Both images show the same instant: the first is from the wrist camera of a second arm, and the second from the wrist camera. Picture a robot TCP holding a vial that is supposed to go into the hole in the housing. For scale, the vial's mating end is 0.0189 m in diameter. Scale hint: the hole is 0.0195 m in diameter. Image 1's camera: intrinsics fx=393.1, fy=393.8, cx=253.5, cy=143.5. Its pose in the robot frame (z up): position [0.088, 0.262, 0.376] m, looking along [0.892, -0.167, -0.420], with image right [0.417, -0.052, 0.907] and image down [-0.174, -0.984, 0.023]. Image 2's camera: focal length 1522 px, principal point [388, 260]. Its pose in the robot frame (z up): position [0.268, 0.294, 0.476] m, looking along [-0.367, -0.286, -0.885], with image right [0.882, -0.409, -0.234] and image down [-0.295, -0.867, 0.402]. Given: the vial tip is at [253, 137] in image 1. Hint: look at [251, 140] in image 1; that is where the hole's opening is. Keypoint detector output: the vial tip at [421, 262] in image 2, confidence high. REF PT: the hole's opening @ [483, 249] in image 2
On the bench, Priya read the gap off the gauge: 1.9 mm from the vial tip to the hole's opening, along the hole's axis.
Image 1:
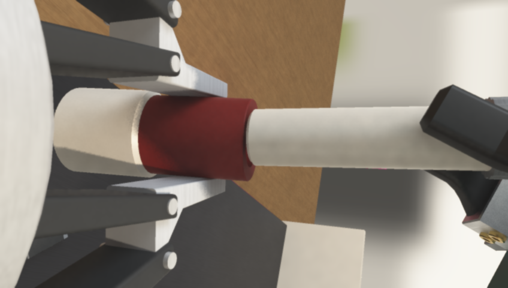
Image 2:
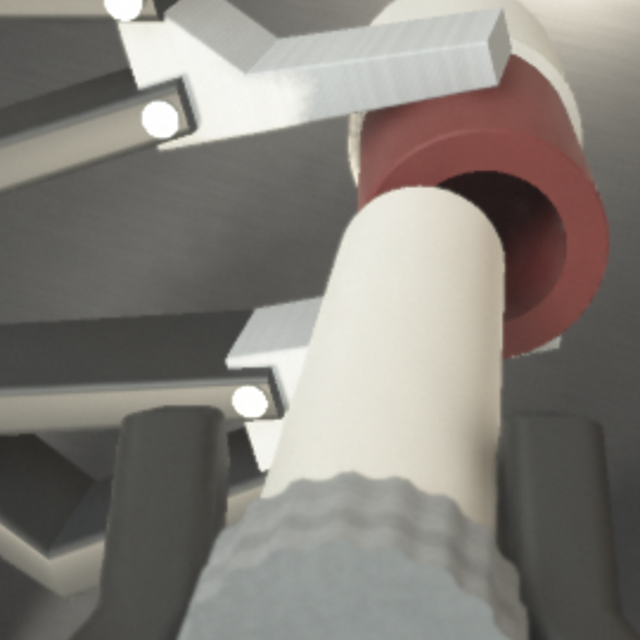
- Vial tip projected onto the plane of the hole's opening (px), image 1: [247, 137]
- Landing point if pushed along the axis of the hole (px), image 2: [421, 255]

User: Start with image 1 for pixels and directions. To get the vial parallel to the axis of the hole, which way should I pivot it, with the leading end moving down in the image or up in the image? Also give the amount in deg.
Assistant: Up, 3°

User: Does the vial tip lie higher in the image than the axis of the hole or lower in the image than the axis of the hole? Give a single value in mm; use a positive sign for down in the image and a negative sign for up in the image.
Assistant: -1

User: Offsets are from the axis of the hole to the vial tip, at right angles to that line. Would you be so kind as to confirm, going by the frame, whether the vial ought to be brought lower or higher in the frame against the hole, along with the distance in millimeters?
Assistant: Lower, 1 mm

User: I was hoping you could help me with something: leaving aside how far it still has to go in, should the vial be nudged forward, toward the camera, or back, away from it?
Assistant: back

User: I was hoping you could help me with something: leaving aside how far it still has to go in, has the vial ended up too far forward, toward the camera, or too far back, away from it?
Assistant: forward
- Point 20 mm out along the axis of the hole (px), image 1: [308, 143]

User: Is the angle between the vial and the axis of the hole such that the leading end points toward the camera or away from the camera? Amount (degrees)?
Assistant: Away, 5°

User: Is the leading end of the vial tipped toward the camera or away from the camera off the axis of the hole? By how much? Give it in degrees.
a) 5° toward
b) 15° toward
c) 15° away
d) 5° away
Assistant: d
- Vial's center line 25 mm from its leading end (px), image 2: [406, 352]
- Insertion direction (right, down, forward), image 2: [-0.01, -0.39, 0.92]

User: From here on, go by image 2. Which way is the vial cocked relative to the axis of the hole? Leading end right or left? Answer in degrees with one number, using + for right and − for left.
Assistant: 5
